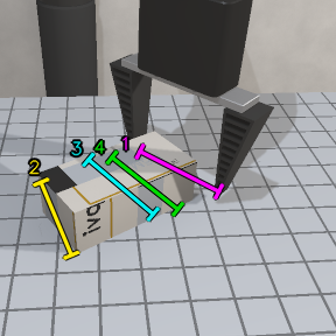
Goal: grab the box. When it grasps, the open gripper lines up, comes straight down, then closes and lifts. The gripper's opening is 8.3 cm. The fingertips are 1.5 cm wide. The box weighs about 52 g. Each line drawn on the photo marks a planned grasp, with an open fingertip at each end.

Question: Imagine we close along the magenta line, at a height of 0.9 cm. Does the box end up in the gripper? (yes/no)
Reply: no
